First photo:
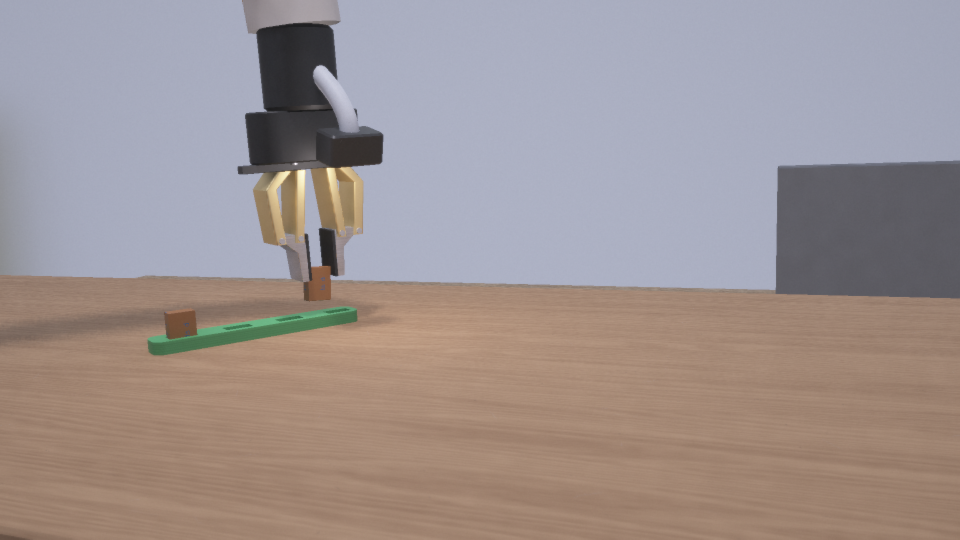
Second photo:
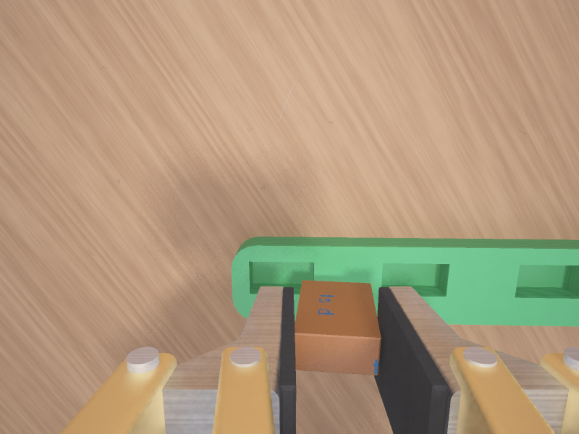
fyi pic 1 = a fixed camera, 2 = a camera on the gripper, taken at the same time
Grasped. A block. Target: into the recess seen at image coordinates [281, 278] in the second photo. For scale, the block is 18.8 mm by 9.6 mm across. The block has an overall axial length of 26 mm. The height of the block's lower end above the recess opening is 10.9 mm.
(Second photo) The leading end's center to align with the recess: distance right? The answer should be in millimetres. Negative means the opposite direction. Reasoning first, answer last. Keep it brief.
Leading end at (335, 296), recess at (281, 278)
Gap along the axis ≈ 10.9 mm
Pushed straight in, it lands at (332, 280)
Its miss has a component of 51.2 px right
Scale that way ≈ 3.26 px/mm
Offset = 51.2 / 3.26 = 15.7 mm
Answer: -15.7

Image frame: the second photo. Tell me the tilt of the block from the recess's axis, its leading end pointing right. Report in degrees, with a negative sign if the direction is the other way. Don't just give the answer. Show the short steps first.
Leading end at (335, 296)
20 mm back along its center line: (335, 338)
If it were straight, that would be at (342, 334)
The difference has a component of 6.3 px left
At about 4.31 px/mm, that's 6.3 / 4.31 = 1.5 mm
Its back end leans asin(1.5 / 20) = 4° that way, so its leading end points right
Answer: +4

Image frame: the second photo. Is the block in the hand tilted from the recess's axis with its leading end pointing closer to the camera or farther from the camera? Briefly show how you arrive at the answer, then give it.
Leading end at (335, 296)
20 mm back along its center line: (335, 338)
If it were straight, that would be at (342, 334)
The difference has a component of 3.7 px farther from the camera
At about 3.84 px/mm, that's 3.7 / 3.84 = 1.0 mm
Its back end leans asin(1.0 / 20) = 3° that way, so its leading end points closer to the camera
Answer: Closer
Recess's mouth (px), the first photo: (336, 310)
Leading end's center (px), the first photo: (317, 300)
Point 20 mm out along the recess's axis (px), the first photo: (335, 286)
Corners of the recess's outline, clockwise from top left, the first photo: (322, 311), (345, 308), (351, 309), (328, 313)
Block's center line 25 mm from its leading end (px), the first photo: (316, 268)
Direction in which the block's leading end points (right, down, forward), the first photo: [0.01, 1.00, 0.06]
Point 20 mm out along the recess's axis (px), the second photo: (277, 308)
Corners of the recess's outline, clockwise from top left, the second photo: (248, 261), (314, 262), (313, 294), (249, 293)
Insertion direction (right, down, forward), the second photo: [0.03, -0.25, 0.97]
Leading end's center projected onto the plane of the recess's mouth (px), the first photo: (318, 313)
